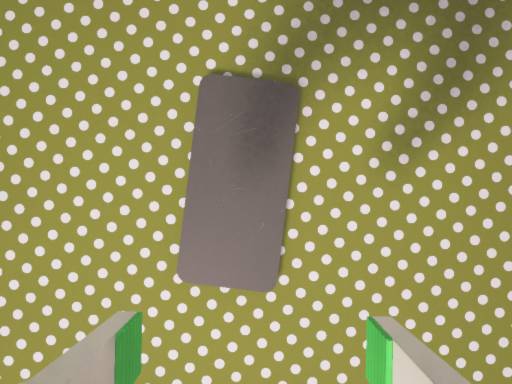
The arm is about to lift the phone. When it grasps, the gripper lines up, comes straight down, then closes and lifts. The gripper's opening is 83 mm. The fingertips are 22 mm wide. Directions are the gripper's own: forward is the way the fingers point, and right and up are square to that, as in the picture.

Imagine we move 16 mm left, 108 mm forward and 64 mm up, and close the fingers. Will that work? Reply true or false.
false

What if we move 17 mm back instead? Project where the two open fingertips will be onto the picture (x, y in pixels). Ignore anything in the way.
(122, 367) and (384, 372)

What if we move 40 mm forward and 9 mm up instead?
(172, 286) and (337, 289)
